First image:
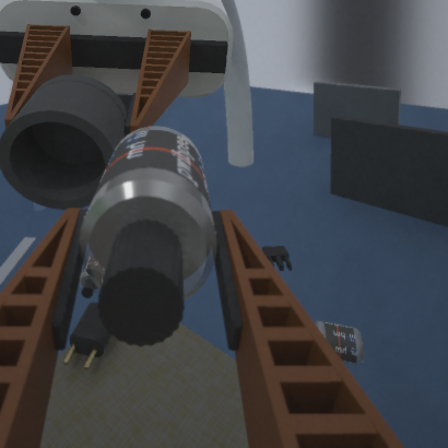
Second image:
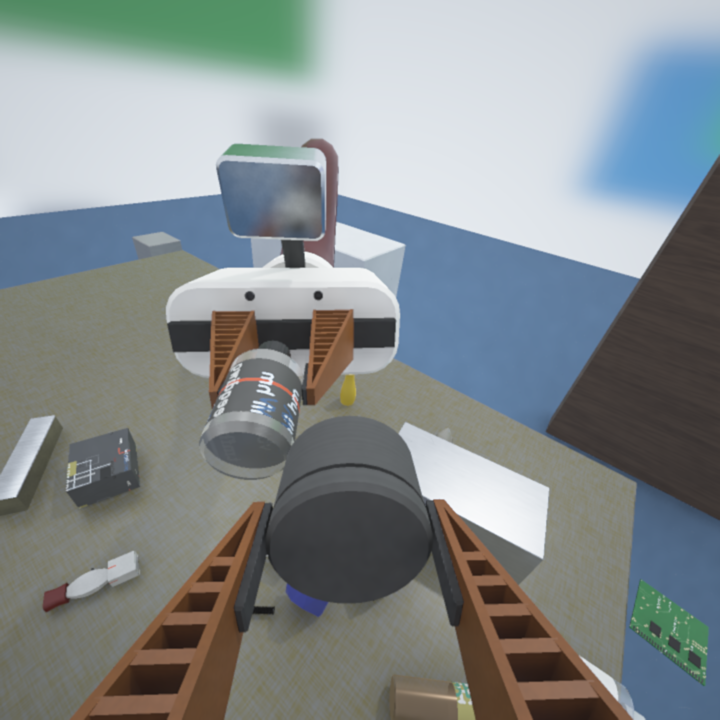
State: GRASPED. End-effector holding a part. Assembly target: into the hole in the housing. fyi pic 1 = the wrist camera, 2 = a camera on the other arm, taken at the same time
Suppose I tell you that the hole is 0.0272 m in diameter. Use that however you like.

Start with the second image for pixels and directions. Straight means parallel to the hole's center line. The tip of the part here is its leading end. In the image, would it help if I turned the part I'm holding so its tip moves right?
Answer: No

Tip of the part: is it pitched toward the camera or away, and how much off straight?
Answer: Away, 15°

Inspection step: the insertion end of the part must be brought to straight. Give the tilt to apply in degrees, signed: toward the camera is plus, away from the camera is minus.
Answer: 15°

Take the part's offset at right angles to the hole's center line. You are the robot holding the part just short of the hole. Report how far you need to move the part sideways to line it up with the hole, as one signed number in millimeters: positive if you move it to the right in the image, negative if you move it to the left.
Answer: +28 mm

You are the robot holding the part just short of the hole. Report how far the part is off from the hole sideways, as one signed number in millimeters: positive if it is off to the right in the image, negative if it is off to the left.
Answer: -28 mm

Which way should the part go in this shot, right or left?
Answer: It should go right.
